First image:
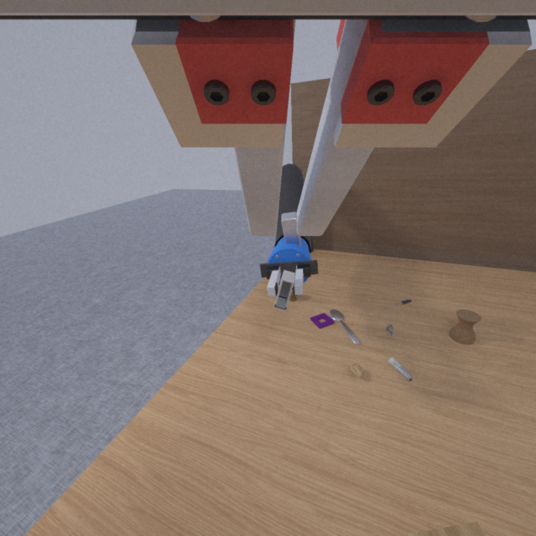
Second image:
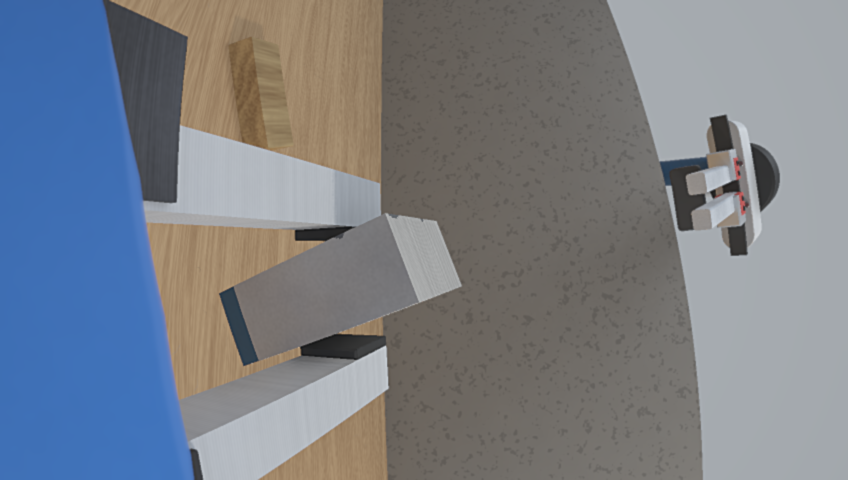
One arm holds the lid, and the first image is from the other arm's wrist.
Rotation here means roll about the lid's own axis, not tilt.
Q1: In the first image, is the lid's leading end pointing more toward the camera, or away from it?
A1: Toward

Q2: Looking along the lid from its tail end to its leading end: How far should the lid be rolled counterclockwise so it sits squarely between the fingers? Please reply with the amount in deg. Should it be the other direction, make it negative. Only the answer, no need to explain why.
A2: -20

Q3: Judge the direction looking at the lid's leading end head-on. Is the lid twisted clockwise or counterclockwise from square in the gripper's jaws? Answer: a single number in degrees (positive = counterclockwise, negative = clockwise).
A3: -20
